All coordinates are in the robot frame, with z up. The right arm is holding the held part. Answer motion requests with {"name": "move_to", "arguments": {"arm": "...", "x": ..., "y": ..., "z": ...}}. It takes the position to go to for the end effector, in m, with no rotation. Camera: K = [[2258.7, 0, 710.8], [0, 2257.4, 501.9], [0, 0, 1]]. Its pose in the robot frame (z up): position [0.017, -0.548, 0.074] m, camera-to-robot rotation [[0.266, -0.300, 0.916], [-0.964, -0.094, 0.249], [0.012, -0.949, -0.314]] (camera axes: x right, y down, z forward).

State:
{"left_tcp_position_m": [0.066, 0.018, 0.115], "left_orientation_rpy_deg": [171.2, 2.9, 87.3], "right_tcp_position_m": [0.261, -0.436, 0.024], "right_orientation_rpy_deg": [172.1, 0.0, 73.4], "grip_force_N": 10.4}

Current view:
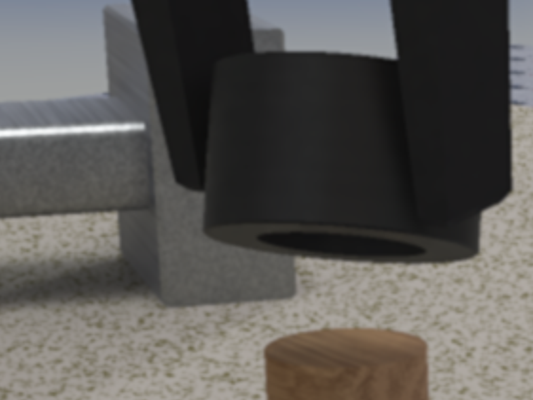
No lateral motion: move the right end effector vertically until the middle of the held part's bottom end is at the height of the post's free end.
{"name": "move_to", "arguments": {"arm": "right", "x": 0.261, "y": -0.436, "z": 0.012}}
